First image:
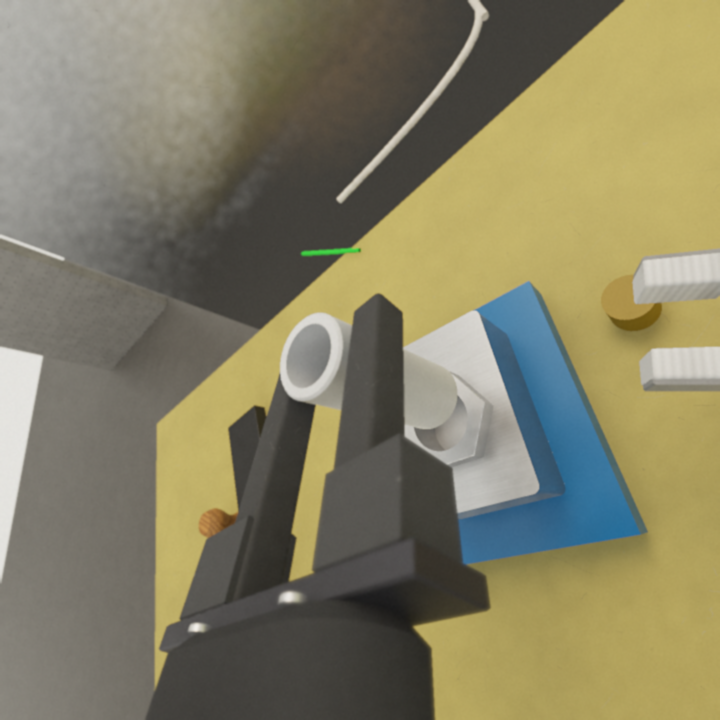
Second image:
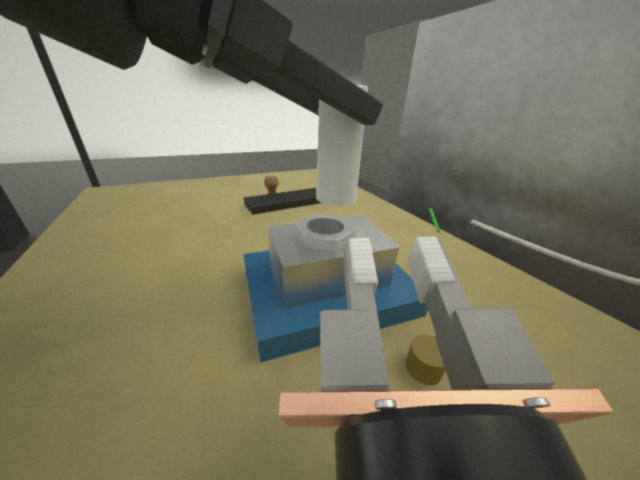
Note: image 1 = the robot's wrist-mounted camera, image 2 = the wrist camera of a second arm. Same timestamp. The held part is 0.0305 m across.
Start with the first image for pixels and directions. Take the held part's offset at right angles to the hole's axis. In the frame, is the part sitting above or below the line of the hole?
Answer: Above
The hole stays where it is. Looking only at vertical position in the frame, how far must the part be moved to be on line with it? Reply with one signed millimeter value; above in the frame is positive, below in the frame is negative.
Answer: -9.4 mm
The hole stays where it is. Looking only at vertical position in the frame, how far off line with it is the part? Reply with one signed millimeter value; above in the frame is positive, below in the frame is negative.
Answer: +9.4 mm
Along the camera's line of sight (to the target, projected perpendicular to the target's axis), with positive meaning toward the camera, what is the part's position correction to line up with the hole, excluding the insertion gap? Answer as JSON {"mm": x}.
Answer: {"mm": -8.4}
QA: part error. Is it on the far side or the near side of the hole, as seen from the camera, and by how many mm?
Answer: Near side, 8.4 mm
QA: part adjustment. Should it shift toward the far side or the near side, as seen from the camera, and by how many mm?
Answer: Far side, 8.4 mm
